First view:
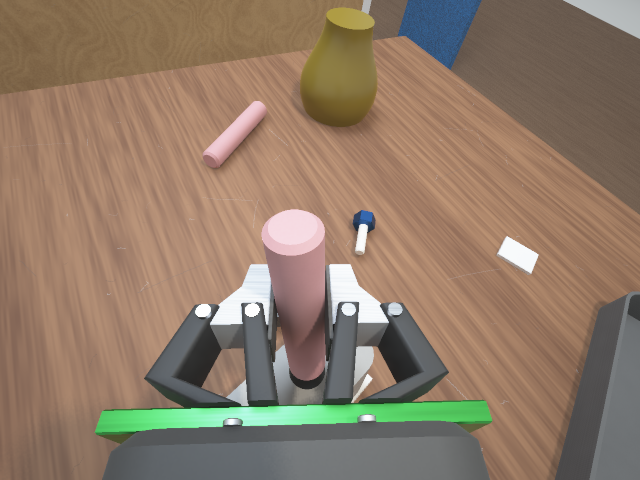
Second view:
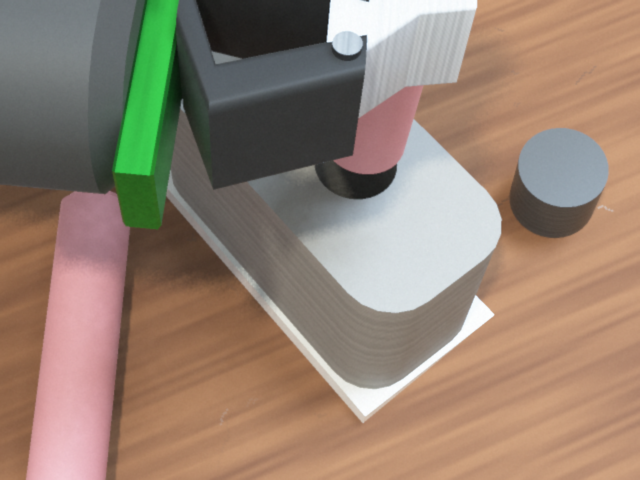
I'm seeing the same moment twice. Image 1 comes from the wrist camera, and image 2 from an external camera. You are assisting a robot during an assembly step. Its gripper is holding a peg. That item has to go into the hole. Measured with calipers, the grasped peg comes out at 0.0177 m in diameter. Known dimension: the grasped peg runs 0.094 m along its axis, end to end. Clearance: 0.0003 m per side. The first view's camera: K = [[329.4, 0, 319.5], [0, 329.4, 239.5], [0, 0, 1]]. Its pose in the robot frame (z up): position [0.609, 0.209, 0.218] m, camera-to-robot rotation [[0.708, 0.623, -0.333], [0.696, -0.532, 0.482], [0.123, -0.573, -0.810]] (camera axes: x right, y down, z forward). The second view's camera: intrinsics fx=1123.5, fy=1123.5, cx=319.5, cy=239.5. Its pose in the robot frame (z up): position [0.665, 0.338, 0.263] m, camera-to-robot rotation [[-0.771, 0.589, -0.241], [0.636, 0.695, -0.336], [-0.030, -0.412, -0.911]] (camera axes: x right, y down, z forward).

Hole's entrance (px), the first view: (307, 370)
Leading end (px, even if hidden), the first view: (307, 363)
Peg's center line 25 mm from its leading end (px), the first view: (304, 340)
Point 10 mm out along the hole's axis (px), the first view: (307, 363)
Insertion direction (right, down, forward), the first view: [-0.05, 0.64, 0.77]
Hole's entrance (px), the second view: (355, 163)
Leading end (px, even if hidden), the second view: (362, 145)
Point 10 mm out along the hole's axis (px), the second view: (359, 138)
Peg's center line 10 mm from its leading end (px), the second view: (369, 116)
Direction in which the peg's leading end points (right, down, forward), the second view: [-0.11, 0.52, 0.85]
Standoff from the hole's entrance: 0.74 cm
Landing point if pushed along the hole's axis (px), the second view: (359, 163)
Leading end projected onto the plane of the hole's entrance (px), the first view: (307, 368)
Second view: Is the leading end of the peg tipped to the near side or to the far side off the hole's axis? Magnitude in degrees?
4° to the near side
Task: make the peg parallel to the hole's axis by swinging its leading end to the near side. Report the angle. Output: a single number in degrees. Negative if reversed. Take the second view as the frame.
-4
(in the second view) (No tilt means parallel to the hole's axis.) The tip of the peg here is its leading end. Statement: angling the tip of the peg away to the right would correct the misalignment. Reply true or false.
true
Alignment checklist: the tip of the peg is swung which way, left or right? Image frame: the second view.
left
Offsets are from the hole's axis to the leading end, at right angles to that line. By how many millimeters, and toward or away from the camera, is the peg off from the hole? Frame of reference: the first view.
0.8 mm away from the camera.
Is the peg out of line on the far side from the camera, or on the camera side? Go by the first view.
On the far side from the camera, 0.8 mm.
